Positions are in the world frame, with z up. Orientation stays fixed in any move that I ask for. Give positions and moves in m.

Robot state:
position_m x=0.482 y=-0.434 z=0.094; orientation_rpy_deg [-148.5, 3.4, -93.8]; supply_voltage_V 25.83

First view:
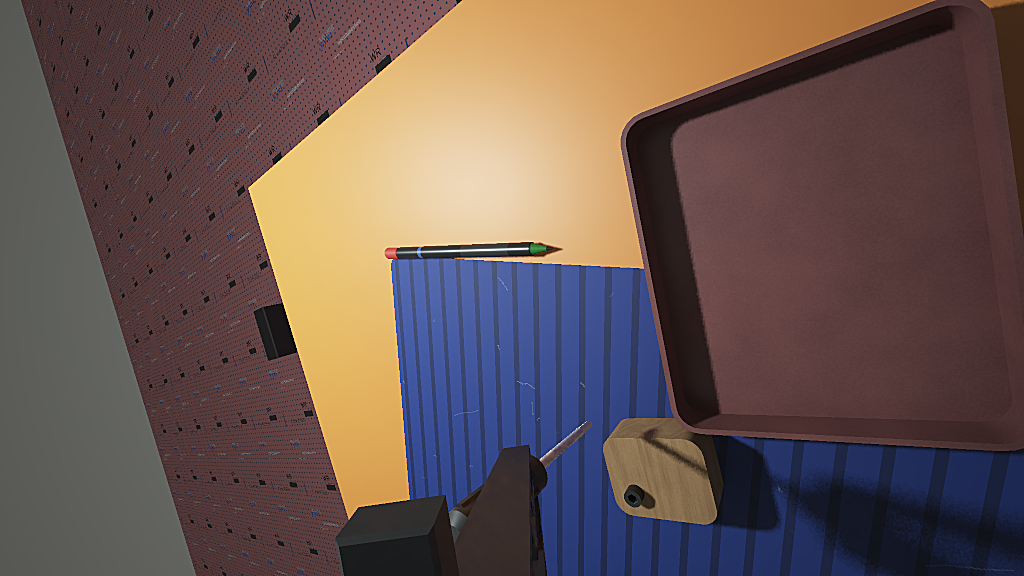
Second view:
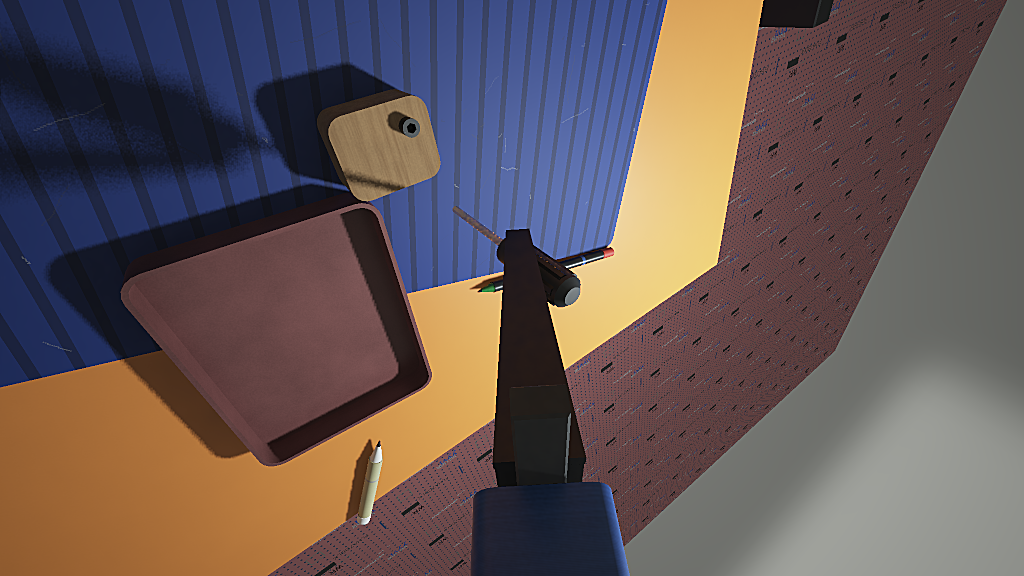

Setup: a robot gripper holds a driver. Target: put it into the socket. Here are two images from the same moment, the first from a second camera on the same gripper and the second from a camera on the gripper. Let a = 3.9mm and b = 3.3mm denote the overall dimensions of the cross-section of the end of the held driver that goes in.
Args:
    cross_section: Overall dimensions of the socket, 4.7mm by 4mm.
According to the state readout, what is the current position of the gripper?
x=0.482 y=-0.434 z=0.094

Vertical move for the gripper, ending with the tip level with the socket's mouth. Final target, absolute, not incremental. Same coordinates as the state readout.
x=0.482 y=-0.434 z=0.084

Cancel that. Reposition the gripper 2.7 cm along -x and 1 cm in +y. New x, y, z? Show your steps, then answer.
Now at x=0.482 y=-0.434 z=0.094
Move by x=-0.027 y=0.010 z=0.000
x: 0.482 - 0.027 = 0.455
y: -0.434 + 0.010 = -0.424
z: 0.094 + 0.000 = 0.094
=> x=0.455 y=-0.424 z=0.094
